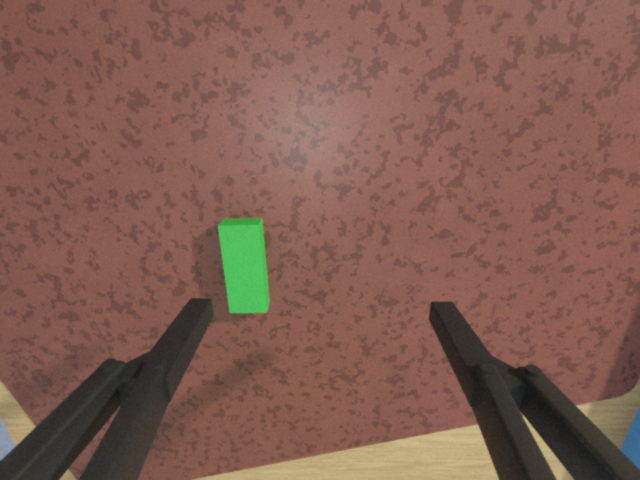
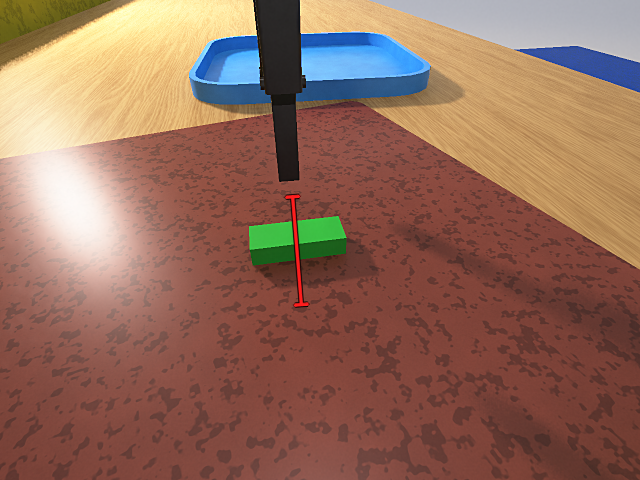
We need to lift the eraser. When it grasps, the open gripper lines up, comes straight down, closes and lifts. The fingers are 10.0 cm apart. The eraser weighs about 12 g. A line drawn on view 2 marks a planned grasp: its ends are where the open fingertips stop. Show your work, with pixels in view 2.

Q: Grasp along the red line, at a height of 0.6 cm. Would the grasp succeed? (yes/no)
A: Open fingertips: (292, 196) and (301, 304)
Way in: clear.
The fingers overlap it by 0.6 cm from their tips.
Width at the pads: 2.2 cm
Once gripped, the pads press on it head-on.
Weight: about 12 g
Center of mass: (297, 239), 0.1 cm horizontally from the middle of where it's gripped
The pads can hold that.
Answer: yes
